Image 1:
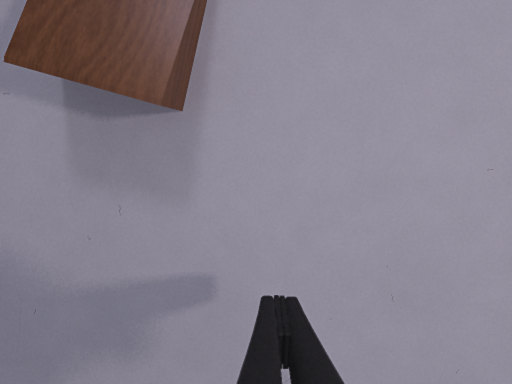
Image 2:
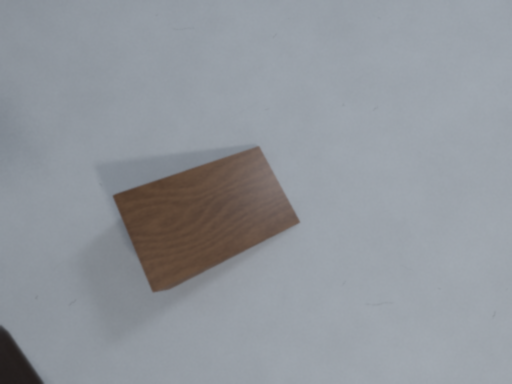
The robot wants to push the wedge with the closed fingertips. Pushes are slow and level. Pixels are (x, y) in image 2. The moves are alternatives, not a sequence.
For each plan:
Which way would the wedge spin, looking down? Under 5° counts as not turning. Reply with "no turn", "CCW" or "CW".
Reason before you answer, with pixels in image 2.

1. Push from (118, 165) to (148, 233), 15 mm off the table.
Center of mass: (195, 221)
Looking along the push, its line passes 26 mm right of the center of mass.
Pushing on the right turns it counterclockwise.
Answer: CCW

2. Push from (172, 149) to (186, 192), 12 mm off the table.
Center of mass: (195, 221)
The line of the push goes through the center of mass.
That leaves almost no lever to turn it.
Answer: no turn

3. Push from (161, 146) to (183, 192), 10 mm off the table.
Center of mass: (195, 221)
The line of the push goes through the center of mass.
That leaves almost no lever to turn it.
Answer: no turn
